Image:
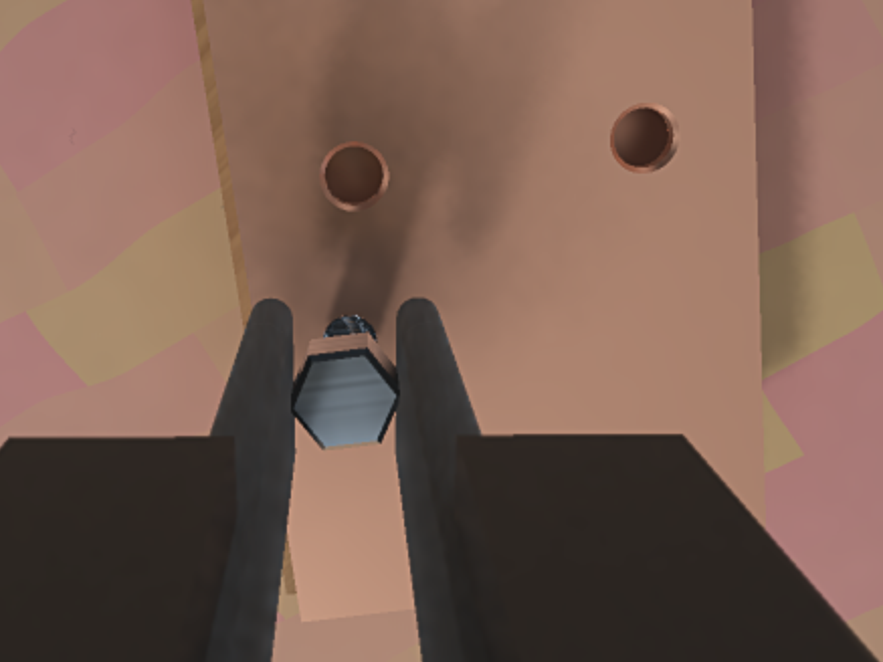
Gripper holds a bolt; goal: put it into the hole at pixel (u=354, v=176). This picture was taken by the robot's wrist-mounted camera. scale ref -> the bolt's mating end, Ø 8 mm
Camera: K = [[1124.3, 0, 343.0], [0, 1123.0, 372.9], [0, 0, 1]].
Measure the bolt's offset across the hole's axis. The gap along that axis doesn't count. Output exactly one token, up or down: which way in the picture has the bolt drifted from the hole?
down
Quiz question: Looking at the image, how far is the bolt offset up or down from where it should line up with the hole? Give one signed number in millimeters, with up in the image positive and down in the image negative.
-23 mm
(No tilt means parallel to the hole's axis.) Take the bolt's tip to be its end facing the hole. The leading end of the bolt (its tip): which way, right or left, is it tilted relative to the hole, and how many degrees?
Right, 2°
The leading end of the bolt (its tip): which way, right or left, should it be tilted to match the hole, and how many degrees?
Left, 2°
